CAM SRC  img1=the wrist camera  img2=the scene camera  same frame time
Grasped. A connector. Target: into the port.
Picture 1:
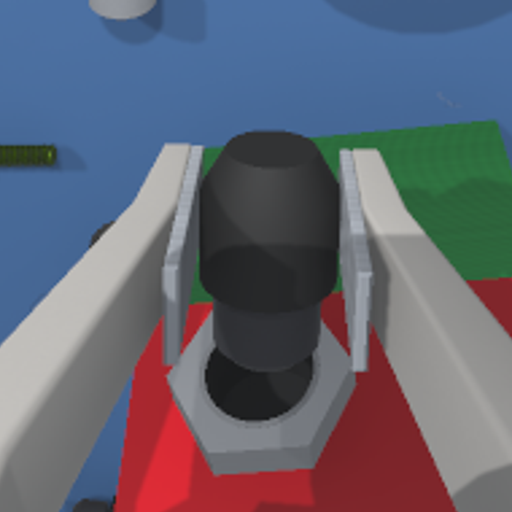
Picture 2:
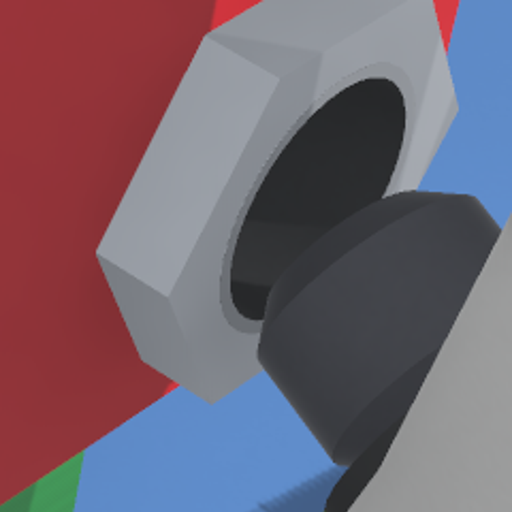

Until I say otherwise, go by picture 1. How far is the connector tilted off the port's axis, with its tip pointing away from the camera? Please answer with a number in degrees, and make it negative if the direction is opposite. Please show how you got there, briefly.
If it were straight, the connector would be seen about 36° from end-on
It's seen about 55° from end-on
Its tail end leans 55 - 36 = 19° away from the camera, so its tip points towards the camera
Final answer: -19
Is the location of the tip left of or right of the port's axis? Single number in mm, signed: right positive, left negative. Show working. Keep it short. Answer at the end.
Tip at x=265, y=348, port at x=259, y=369
Gap along the axis ≈ 3.8 mm
Pushed straight in, it lands at x=268, y=362
Its miss has a component of 11.2 px right
Scale that way ≈ 5.94 px/mm
Offset = 11.2 / 5.94 = 1.9 mm
Final answer: 1.9
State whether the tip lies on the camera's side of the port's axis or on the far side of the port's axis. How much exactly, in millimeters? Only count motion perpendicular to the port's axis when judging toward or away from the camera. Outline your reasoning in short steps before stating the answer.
Picture 1: tip at x=265, y=348, port at x=259, y=369
Picture 2: tip at x=344, y=251, port at x=318, y=200
Let g be the gap along the axis, d the offset away from picture 1's camera, and s the offset to the right in picture 1
s ≈ 1.9 mm
In picture 1 it looks 2.9 mm out along the axis: 0.57 g + 0.82 d - 0.01 s = 2.9
In picture 2 it looks 3.3 mm out along the axis: 0.91 g + 0.32 d - 0.25 s = 3.3
Solving: g = 3.8 mm, d = 0.9 mm
Final answer: far side, 0.9 mm
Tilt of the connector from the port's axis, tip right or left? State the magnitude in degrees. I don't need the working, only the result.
left, 12°
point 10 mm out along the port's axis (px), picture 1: x=250, y=332
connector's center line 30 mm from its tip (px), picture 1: x=270, y=182
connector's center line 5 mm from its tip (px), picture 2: x=388, y=308
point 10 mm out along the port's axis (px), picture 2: x=437, y=270
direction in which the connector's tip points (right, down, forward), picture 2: [-0.52, -0.79, 0.32]
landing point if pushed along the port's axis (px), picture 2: x=300, y=224
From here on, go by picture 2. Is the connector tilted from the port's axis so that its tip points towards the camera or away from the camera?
towards
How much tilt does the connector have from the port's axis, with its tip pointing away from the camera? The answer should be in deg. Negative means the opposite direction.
-6
